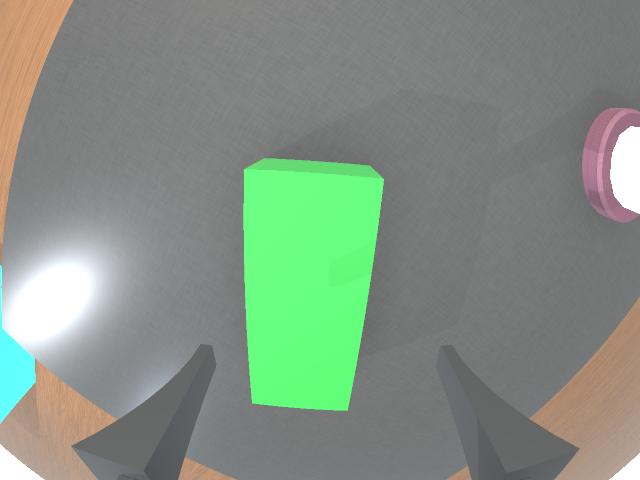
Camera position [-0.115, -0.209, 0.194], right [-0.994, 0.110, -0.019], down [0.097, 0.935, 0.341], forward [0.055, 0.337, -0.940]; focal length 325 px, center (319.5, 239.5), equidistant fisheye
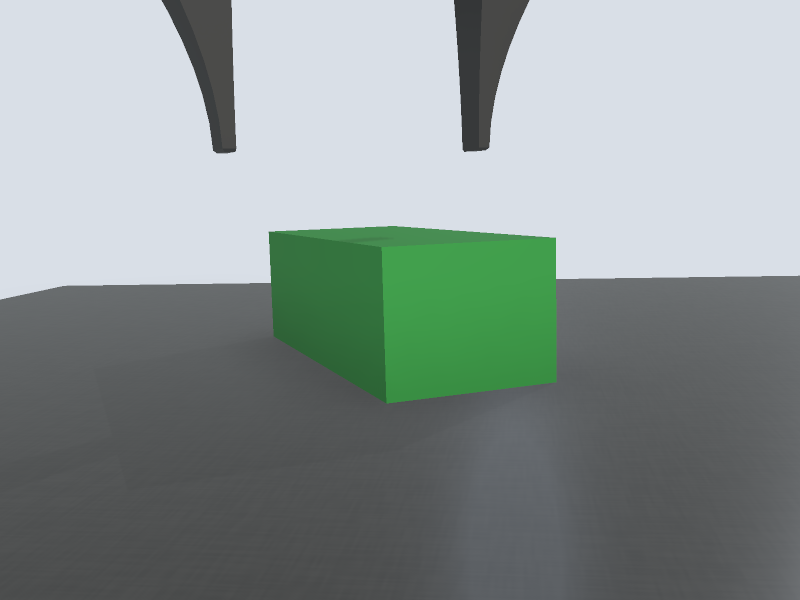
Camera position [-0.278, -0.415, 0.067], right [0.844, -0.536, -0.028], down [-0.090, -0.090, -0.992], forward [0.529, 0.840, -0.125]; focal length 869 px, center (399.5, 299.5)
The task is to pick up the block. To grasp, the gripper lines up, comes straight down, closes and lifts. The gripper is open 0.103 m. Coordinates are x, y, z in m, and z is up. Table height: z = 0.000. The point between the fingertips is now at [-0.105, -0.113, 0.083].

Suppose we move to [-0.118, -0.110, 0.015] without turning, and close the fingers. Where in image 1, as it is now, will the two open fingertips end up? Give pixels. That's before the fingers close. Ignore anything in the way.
[266, 288] and [427, 287]

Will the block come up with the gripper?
No

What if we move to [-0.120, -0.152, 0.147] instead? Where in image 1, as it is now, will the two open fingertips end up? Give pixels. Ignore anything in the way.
[151, 392] and [564, 379]

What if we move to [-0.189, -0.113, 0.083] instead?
[400, 343] and [578, 323]

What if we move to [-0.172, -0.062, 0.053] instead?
[361, 380] and [512, 365]

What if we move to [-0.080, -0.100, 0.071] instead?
[184, 357] and [381, 365]

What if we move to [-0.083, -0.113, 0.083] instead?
[173, 354] and [392, 362]

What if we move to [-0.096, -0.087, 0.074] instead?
[217, 380] and [413, 382]

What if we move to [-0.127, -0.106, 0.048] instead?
[273, 322] and [457, 319]

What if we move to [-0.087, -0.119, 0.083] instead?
[175, 343] and [399, 349]
